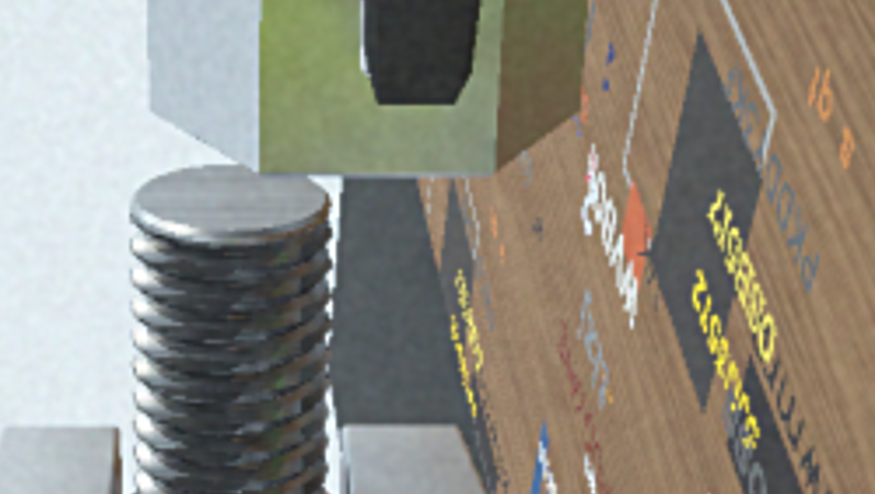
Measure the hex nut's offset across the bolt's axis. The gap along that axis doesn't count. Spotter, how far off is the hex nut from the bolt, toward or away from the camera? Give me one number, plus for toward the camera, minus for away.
+9.2 mm
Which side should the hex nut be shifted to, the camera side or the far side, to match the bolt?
The far side, 9.2 mm.
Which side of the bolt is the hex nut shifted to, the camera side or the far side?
The camera side, 9.2 mm.
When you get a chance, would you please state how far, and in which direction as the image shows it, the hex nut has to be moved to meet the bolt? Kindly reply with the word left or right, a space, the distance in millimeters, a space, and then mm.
left 7.2 mm
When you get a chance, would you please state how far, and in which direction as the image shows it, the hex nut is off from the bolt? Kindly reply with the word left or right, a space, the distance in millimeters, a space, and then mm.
right 7.2 mm
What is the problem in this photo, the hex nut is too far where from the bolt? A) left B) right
B
